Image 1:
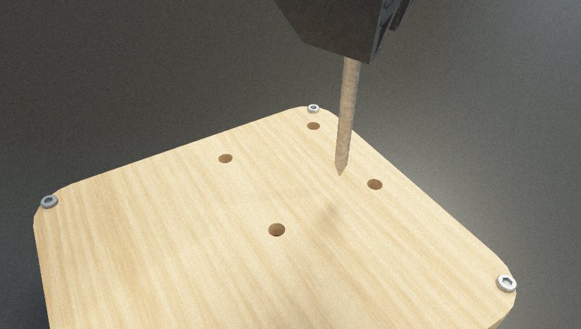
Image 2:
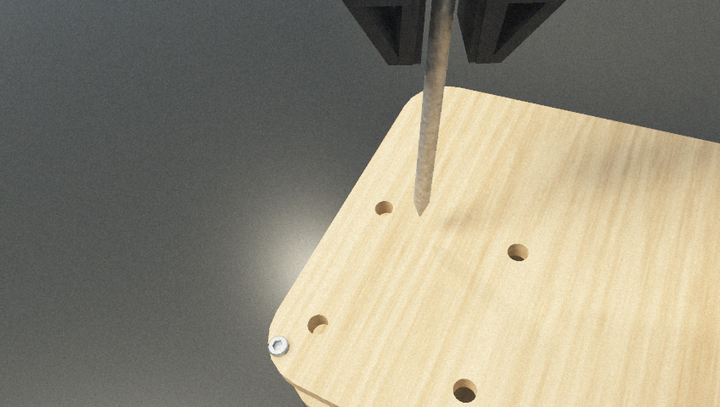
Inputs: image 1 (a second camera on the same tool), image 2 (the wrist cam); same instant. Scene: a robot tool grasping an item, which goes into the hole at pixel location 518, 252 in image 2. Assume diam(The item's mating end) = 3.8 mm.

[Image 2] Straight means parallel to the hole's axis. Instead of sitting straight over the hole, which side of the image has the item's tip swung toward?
Left

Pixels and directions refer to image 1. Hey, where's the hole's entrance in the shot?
(276, 229)

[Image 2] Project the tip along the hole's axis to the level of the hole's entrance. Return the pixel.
(421, 231)

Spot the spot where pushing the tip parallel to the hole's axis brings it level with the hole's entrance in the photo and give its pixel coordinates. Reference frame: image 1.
(337, 192)

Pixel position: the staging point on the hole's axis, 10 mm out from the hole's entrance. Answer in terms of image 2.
(522, 229)

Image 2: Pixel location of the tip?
(419, 215)

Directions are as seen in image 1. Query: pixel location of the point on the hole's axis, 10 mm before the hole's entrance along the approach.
(275, 206)

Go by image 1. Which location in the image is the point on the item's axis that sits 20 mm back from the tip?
(344, 128)

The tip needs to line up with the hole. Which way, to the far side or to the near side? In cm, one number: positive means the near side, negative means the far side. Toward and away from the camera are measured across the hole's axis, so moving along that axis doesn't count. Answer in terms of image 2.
0.43

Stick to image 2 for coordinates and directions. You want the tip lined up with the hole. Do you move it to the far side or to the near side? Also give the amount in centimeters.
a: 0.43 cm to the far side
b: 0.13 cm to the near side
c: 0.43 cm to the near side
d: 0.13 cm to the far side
c

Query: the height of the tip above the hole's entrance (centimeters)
0.72

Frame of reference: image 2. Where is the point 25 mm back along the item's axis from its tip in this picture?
(428, 139)

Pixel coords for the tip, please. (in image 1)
(339, 175)

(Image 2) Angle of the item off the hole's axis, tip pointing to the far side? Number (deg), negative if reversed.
-4

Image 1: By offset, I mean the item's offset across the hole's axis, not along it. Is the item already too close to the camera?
No

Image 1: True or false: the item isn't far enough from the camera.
False
